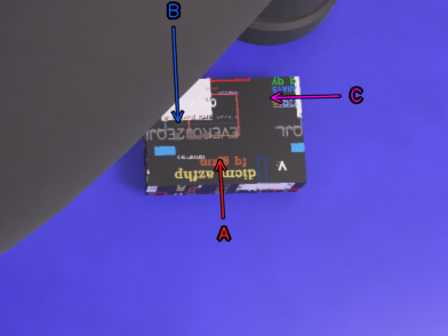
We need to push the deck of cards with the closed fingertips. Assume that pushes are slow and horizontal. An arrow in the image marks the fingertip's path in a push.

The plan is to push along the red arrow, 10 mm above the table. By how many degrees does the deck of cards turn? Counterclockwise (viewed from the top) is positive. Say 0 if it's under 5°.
0

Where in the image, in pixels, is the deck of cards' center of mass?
[221, 136]

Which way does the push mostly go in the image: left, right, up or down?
up

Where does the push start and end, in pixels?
From [223, 217] to [219, 160]
